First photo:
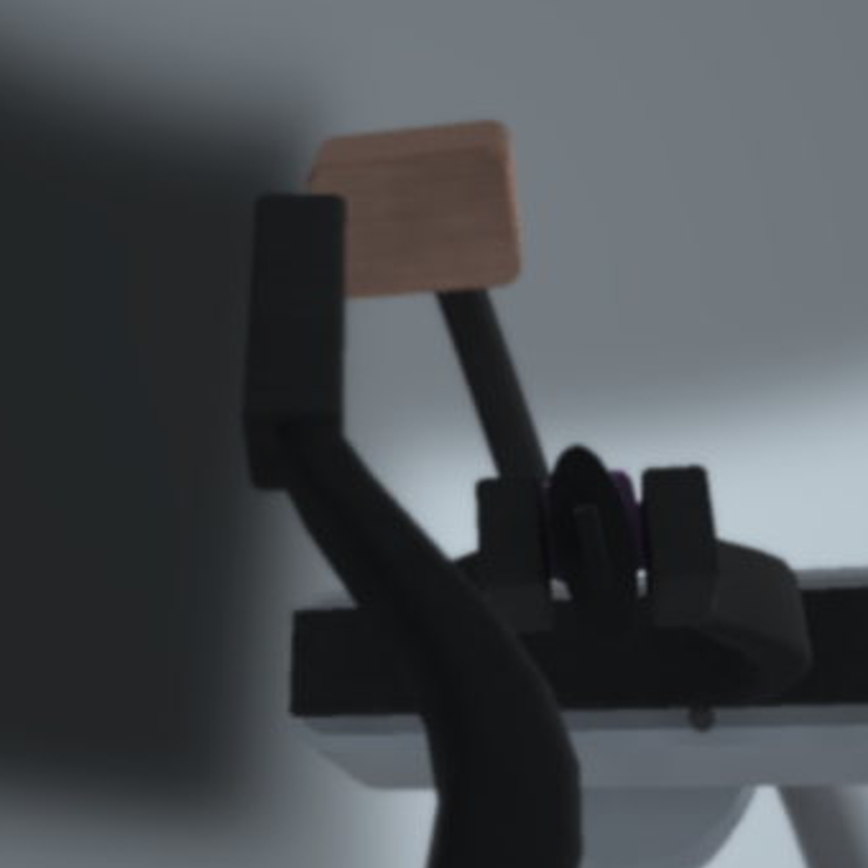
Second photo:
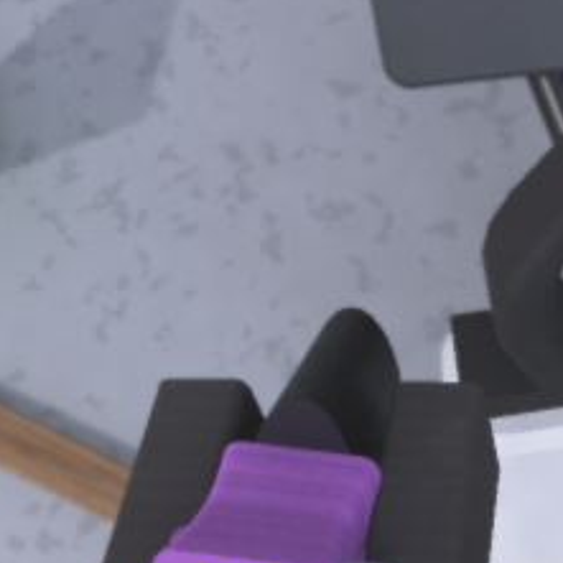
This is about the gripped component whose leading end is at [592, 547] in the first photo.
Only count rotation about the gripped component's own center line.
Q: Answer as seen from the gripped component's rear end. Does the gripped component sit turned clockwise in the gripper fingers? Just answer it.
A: Yes
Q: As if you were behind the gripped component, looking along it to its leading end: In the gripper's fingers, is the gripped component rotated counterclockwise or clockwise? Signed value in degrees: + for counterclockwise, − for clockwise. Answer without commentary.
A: -7
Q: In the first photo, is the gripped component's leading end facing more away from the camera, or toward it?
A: Toward
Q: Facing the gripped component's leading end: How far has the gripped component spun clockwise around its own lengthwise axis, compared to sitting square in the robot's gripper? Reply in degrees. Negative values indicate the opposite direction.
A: -7
